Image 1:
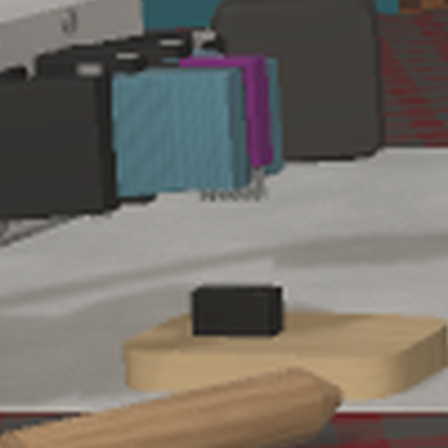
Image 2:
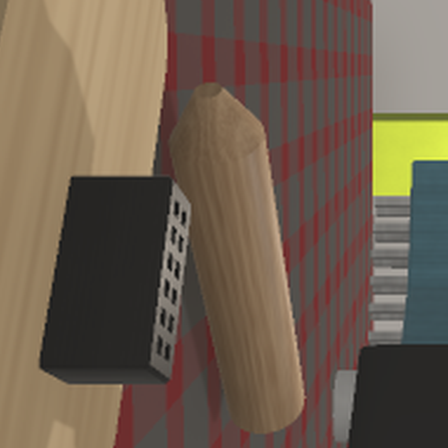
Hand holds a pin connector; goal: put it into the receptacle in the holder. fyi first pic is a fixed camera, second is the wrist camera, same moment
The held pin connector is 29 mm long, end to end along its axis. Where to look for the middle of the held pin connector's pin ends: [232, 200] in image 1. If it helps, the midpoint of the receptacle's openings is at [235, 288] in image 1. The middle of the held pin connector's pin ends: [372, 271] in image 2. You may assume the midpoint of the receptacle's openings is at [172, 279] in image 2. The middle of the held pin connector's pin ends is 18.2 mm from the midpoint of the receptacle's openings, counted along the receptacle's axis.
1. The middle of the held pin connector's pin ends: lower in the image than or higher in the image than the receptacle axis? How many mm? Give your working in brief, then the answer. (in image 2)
Tip at [372, 271], receptacle at [172, 279]
Gap along the axis ≈ 18.2 mm
Pushed straight in, it lands at [175, 271]
Its miss has a component of 7.8 px toward the top of the picture
Scale that way ≈ 11.01 px/mm
Offset = 7.8 / 11.01 = 0.7 mm
=> 0.7 mm higher
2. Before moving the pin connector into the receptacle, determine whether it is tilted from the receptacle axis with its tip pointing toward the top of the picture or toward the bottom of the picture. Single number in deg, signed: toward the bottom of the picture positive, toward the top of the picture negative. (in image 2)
0
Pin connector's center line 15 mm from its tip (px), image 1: [227, 126]
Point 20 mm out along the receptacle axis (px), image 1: [229, 190]
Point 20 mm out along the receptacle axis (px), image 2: [391, 279]
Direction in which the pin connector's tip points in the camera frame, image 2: [-1.00, 0.00, 0.00]
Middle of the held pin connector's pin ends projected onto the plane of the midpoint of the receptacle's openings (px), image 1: [238, 289]
